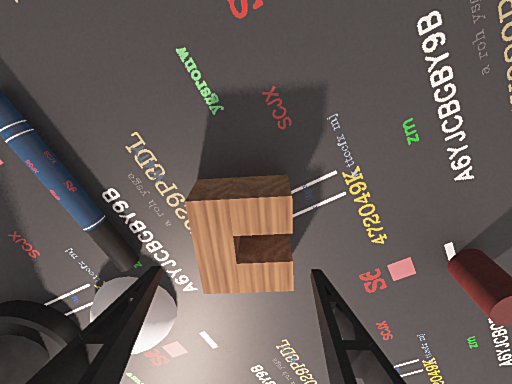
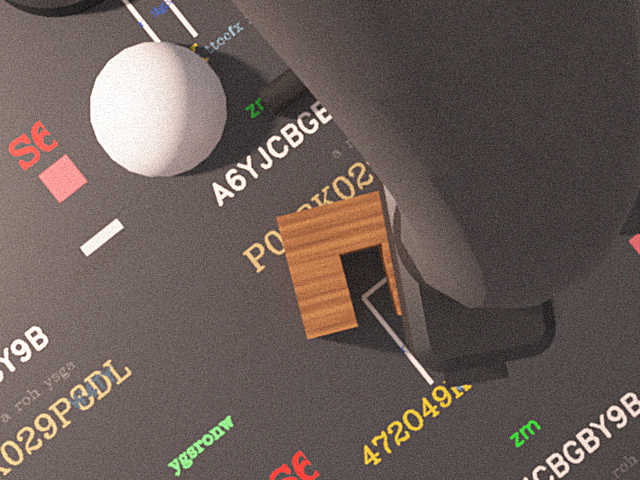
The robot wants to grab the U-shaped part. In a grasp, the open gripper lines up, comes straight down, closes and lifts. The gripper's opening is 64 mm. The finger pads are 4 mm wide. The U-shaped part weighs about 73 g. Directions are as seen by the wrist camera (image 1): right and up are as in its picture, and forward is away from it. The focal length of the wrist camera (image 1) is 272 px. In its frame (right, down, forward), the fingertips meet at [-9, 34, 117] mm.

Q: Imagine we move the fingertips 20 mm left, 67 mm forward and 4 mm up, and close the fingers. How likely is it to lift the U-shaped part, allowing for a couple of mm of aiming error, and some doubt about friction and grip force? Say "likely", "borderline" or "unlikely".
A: likely
